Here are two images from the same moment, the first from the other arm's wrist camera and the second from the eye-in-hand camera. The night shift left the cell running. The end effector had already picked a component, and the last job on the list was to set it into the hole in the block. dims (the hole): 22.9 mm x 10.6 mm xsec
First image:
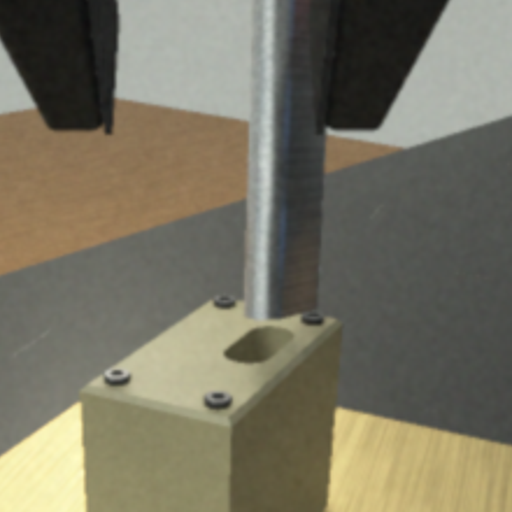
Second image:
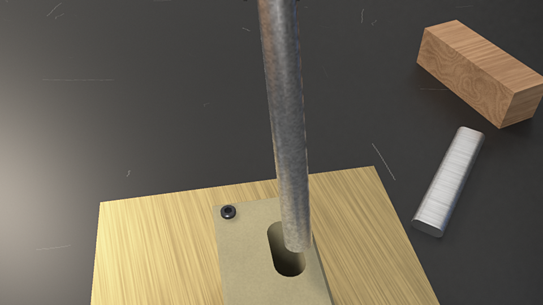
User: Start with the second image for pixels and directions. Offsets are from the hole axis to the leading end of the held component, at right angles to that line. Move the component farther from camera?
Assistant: No

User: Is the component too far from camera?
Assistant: Yes

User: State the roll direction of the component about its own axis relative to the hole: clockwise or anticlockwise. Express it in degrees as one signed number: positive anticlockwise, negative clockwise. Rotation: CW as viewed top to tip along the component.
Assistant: -10

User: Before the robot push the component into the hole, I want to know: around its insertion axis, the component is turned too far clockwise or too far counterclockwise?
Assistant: Too far clockwise

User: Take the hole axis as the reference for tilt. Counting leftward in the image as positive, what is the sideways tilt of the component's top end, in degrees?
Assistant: 6°

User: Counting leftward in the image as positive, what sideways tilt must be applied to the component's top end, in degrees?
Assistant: -6°

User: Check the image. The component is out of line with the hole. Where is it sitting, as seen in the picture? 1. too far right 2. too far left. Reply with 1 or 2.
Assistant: 1

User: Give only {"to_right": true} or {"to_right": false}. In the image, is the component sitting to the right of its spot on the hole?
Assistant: {"to_right": true}

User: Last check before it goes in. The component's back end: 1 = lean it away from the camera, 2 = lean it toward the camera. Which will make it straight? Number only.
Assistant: 2

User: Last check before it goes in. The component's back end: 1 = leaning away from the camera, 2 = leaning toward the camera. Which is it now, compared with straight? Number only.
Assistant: 1

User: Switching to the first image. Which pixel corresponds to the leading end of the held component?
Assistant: (281,311)

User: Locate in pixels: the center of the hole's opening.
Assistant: (259,344)

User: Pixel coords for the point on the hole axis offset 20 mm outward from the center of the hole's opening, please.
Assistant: (263,255)

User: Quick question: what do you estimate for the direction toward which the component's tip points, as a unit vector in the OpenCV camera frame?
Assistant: [-0.02, 0.94, 0.33]

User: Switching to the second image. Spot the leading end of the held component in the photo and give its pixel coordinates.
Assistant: (297,228)

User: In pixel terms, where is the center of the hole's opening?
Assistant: (285,247)

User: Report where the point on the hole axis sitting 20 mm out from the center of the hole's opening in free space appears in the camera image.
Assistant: (287,209)

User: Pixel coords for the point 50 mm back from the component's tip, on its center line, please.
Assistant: (285,94)

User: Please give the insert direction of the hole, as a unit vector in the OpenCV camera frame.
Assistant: [0.00, 0.73, 0.69]

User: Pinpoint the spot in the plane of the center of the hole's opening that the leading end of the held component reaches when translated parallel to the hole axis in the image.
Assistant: (296,242)

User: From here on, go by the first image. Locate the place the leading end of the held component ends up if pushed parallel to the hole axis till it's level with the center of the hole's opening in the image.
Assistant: (279,345)

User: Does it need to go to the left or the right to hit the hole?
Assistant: left

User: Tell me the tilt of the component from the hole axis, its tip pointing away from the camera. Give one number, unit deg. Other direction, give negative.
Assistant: -9

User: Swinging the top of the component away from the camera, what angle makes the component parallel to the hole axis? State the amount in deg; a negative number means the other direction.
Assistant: -9
